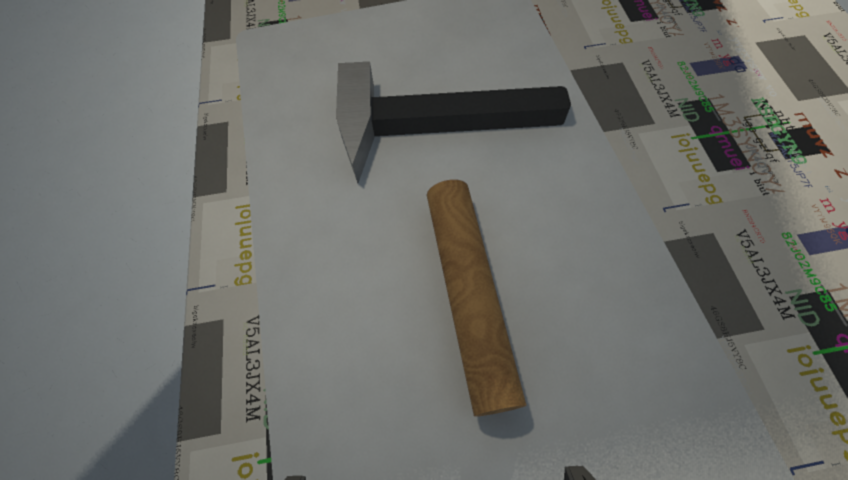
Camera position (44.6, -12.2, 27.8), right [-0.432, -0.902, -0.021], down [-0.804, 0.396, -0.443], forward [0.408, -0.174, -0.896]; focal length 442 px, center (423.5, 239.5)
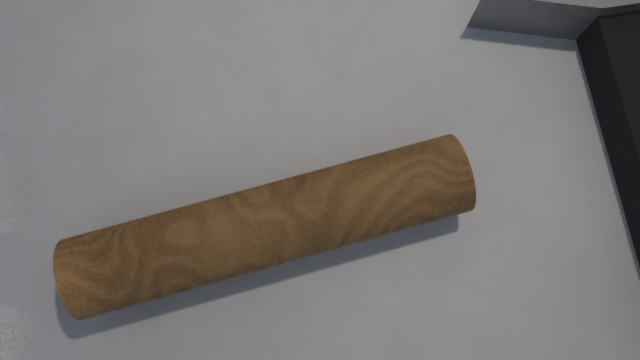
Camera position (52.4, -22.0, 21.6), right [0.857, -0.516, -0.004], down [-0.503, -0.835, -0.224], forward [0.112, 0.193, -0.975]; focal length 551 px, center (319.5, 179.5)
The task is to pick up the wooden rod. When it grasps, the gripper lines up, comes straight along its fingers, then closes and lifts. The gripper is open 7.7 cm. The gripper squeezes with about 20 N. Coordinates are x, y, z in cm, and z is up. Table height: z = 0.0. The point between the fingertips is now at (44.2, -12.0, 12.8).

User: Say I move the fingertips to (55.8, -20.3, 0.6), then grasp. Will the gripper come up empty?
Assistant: No.

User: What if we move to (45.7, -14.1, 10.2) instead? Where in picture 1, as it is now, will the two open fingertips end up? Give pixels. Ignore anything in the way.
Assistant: (364, 409) and (570, 402)
